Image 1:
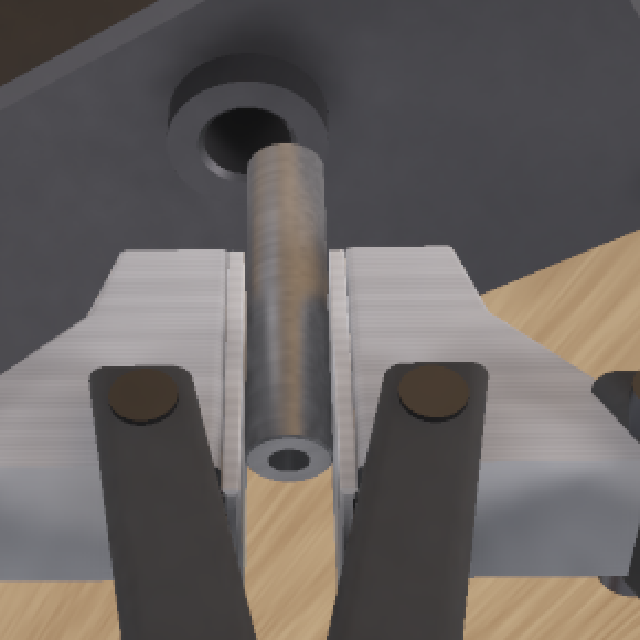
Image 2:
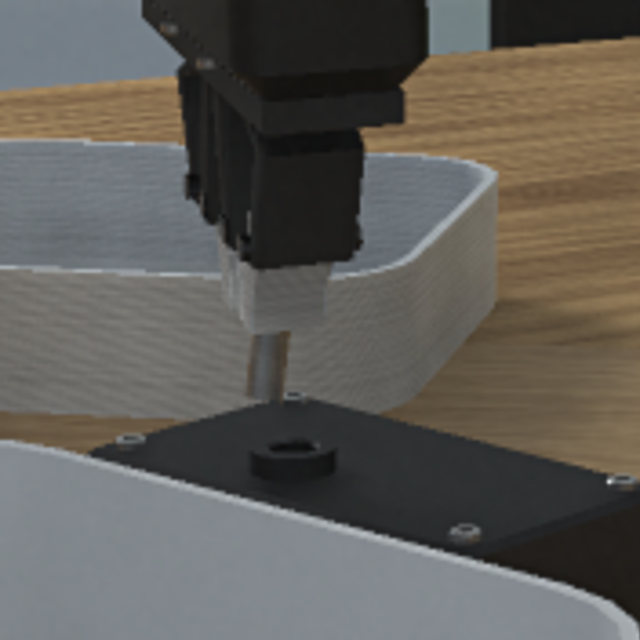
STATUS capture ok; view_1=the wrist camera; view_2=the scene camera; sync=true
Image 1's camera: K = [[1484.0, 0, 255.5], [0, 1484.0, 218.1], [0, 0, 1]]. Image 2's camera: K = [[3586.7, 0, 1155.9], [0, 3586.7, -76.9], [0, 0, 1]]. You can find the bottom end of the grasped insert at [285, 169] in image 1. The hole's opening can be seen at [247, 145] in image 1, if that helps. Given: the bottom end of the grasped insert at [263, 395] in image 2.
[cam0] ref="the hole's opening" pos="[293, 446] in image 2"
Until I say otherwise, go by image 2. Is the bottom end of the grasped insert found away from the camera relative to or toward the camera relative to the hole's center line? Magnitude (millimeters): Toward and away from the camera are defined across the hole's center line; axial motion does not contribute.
Away, 2.5 mm
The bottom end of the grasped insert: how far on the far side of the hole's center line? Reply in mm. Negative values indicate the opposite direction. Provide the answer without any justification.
2.5
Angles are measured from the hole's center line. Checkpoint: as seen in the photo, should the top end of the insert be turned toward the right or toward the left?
left
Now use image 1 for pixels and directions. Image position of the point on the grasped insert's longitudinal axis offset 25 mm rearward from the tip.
[288, 422]
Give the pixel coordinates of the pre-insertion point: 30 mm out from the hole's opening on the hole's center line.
[243, 403]
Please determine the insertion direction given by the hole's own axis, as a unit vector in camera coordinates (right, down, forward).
[0.01, -0.68, 0.73]
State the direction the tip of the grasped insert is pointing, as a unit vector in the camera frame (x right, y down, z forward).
[0.00, -0.76, 0.65]
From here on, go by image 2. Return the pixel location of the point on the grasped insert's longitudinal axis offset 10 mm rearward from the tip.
[270, 338]
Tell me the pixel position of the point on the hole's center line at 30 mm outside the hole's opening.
[293, 273]
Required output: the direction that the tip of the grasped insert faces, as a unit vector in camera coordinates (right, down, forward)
[-0.14, 0.99, 0.09]
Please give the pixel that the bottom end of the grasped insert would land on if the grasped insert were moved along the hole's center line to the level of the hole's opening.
[263, 442]
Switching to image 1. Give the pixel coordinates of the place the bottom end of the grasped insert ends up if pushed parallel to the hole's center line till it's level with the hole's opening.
[284, 107]
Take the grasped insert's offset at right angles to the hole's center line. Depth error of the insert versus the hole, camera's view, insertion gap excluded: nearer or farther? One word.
nearer
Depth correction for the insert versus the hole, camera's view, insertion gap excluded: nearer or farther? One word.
farther
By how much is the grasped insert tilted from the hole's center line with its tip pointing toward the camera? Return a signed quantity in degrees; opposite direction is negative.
7
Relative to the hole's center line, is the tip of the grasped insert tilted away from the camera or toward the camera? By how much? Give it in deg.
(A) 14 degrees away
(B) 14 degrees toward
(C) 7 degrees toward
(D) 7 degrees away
C
